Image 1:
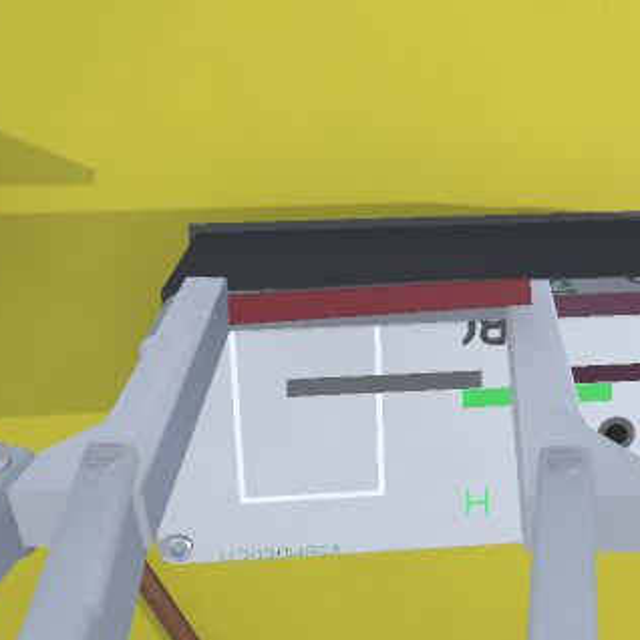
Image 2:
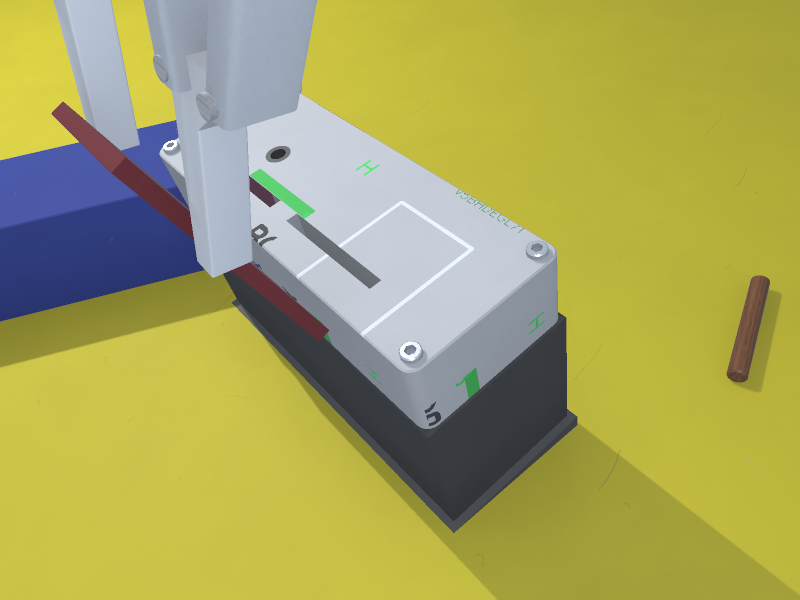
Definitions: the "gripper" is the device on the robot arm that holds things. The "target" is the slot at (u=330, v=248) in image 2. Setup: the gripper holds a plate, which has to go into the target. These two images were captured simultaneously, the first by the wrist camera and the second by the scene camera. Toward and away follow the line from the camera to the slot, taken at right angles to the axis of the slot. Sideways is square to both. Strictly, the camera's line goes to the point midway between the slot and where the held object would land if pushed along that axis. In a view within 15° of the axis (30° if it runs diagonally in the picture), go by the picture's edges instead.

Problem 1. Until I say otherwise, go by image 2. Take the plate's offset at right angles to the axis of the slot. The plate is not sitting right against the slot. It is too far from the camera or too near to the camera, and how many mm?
Too near to the camera, by 18.2 mm.

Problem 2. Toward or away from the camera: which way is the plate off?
Toward the camera

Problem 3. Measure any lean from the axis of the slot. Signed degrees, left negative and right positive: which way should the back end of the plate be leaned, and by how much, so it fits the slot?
+18°

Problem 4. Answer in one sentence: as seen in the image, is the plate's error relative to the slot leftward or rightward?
Its error is leftward.

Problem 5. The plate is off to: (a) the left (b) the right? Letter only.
a
